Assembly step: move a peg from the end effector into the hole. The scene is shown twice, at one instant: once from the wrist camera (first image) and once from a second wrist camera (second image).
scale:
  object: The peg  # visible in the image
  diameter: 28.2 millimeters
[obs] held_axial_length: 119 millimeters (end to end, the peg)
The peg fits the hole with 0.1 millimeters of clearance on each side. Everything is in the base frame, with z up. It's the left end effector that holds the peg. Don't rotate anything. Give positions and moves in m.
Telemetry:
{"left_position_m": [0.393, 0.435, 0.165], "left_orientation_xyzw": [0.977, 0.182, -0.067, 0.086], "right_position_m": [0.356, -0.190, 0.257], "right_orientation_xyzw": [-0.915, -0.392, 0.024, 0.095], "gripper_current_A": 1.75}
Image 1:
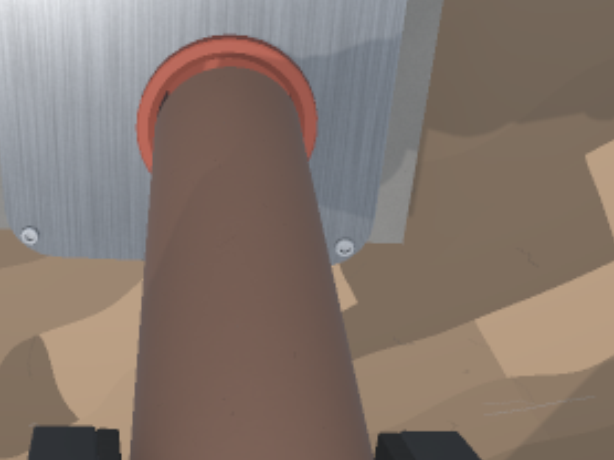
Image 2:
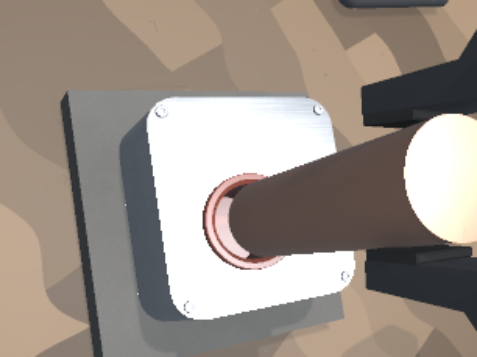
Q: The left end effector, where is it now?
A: [0.393, 0.435, 0.165]
